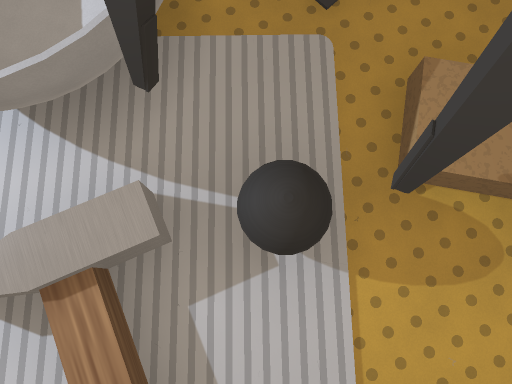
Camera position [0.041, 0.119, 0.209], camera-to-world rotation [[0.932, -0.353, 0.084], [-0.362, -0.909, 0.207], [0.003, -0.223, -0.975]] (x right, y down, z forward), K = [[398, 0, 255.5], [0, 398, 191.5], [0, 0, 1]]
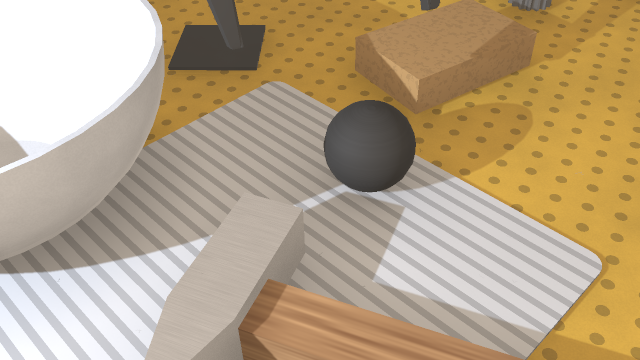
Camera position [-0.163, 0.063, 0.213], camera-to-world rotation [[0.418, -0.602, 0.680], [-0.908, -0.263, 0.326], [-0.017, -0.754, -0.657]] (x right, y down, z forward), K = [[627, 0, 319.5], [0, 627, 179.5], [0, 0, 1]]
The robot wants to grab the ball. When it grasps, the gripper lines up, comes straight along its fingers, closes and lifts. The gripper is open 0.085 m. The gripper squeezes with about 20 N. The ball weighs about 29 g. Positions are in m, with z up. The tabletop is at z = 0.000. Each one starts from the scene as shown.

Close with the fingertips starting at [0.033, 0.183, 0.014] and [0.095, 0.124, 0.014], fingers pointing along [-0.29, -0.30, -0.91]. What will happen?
It's held firmly, and lifts cleanly.

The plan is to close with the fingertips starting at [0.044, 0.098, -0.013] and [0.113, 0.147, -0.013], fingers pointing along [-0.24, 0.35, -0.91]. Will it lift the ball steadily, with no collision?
No.

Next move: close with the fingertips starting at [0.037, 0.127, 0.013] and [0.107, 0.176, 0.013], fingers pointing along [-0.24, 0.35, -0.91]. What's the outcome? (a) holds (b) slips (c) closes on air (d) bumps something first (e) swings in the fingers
a

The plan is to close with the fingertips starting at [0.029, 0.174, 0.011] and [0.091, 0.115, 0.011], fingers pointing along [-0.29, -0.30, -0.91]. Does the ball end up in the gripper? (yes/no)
yes

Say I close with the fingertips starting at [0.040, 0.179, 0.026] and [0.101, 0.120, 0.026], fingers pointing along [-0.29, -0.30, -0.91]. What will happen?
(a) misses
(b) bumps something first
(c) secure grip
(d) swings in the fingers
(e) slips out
c

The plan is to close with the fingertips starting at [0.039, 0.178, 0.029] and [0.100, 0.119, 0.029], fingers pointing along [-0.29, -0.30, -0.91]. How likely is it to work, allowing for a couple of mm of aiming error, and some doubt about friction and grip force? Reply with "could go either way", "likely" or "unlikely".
could go either way

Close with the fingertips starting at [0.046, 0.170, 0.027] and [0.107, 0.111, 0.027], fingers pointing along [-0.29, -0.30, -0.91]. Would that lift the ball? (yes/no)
yes

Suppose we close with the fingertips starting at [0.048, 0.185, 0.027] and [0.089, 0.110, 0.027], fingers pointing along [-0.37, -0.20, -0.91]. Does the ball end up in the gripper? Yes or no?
Yes
